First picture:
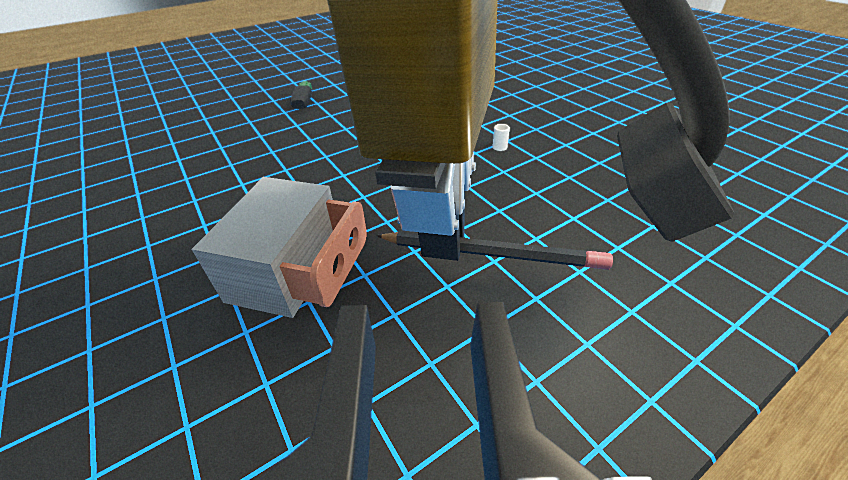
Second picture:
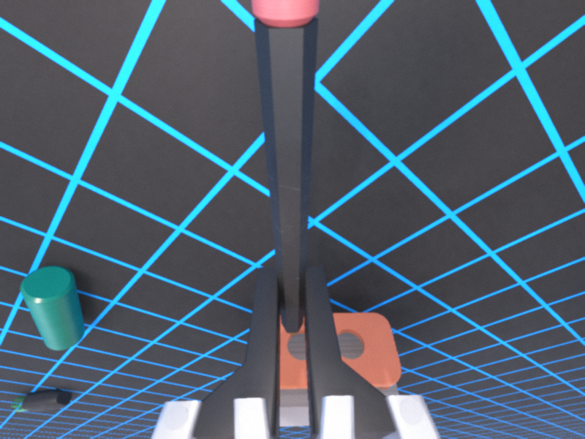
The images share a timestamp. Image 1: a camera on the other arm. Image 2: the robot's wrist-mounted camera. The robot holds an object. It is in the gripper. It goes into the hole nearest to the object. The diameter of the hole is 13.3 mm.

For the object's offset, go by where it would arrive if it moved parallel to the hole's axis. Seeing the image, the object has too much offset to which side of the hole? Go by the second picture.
The left
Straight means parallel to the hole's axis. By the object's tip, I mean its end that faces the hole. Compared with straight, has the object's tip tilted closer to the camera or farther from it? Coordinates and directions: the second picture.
Farther from the camera.
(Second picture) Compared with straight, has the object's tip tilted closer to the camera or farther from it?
Farther from the camera.
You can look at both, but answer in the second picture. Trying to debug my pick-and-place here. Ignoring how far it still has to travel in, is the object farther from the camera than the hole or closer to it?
Closer
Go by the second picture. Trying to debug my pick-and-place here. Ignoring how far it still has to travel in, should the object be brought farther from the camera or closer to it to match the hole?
Farther
